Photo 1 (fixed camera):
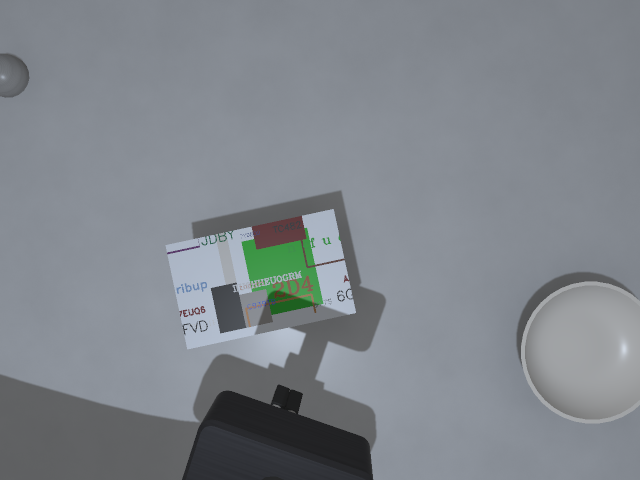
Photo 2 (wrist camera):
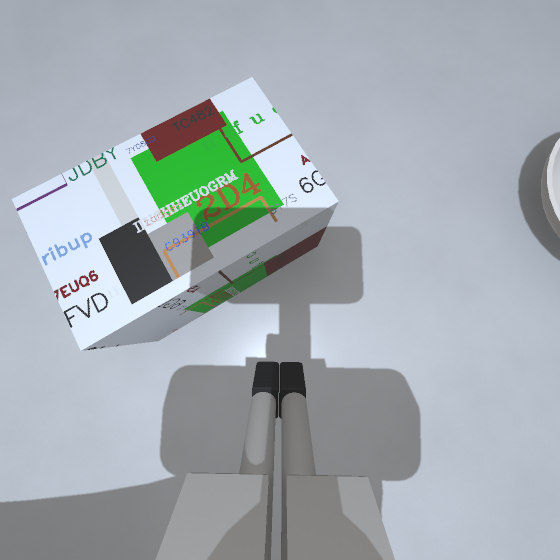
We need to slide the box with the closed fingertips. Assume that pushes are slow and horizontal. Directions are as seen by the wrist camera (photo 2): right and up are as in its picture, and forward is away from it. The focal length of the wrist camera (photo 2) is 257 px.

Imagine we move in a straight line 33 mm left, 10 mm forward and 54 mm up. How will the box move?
It slides along with almost no turn.

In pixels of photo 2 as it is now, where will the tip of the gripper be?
[205, 244]
